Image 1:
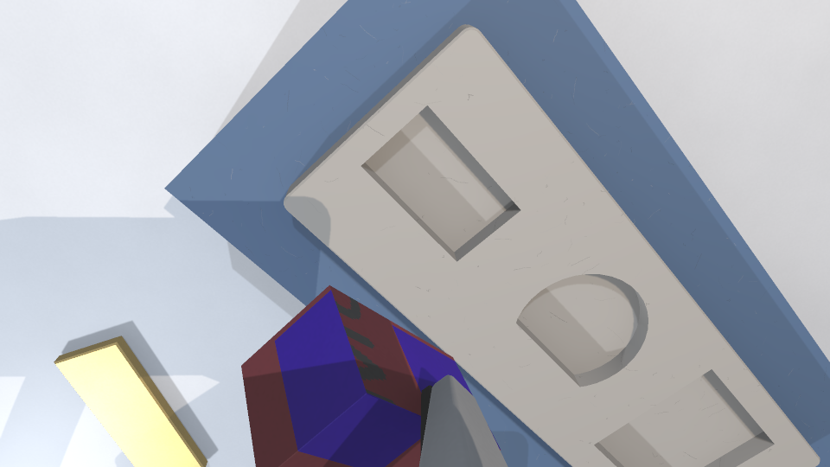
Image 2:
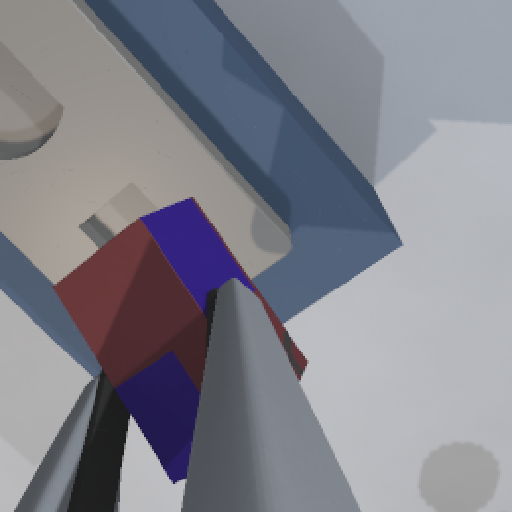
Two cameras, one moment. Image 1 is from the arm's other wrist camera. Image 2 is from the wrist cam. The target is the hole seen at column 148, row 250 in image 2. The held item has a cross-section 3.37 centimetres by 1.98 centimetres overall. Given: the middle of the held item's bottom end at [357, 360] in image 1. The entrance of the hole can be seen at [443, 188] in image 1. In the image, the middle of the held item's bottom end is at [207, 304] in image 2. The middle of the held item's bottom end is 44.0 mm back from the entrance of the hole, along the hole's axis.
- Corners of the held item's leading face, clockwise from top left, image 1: [241, 365], [329, 284], [452, 356], [377, 418]
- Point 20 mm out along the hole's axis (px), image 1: [453, 223]
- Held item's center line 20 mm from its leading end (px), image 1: [393, 464]
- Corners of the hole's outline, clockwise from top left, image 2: [77, 226], [131, 181], [220, 274], [164, 314]
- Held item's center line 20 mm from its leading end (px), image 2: [156, 350]
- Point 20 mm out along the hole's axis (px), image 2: [132, 293]
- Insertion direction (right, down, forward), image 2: [0.11, -0.30, 0.95]
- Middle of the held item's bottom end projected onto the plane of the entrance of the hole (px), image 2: [222, 202]
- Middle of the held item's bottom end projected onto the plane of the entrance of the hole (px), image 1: [363, 247]
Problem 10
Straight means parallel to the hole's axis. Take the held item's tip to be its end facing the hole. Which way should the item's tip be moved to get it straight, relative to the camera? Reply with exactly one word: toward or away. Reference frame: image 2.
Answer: toward
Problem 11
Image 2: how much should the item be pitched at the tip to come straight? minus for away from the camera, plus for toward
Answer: +9°
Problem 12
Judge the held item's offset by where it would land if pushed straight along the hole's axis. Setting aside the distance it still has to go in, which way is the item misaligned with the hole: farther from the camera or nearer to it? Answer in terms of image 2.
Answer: Nearer
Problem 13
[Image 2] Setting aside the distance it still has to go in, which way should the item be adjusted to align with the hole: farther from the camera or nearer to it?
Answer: Farther
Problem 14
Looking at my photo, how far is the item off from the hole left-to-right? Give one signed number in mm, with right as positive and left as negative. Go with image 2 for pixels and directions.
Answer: +15 mm
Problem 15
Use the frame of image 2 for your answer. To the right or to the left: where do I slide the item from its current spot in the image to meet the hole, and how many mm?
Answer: To the left, 15 mm
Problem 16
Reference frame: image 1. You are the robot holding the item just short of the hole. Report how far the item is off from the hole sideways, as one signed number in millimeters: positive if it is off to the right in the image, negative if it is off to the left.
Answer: -21 mm
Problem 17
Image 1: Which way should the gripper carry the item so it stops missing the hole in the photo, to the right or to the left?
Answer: It should carry it to the right.
